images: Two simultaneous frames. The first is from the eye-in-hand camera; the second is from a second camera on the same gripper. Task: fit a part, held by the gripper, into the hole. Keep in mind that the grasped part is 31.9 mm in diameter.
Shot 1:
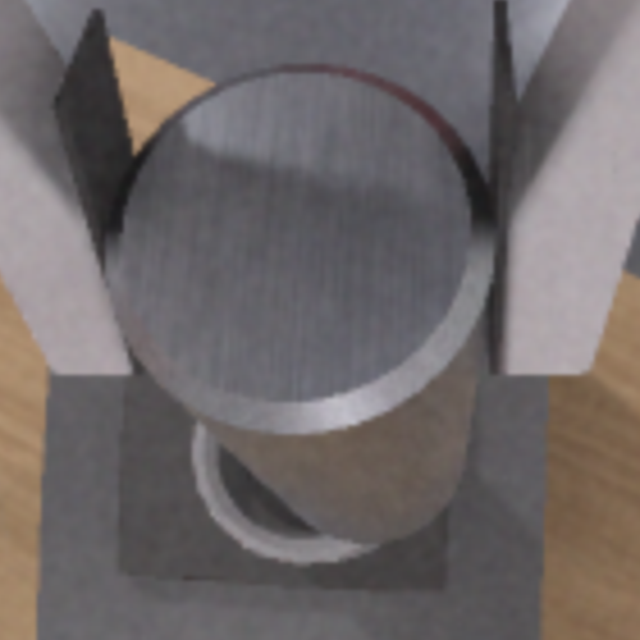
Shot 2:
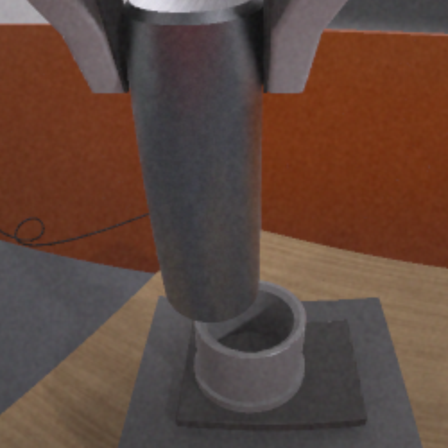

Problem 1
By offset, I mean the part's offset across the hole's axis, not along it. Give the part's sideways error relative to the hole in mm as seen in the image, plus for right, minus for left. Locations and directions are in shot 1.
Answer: +12.9 mm
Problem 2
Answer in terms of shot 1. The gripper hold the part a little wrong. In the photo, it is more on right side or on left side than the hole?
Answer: Right side
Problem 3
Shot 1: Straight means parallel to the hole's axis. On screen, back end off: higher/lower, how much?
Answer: Higher, 9°
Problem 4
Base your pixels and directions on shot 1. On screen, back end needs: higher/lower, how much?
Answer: Lower, 9°
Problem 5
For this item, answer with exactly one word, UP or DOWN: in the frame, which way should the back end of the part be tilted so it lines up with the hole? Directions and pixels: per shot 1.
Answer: DOWN
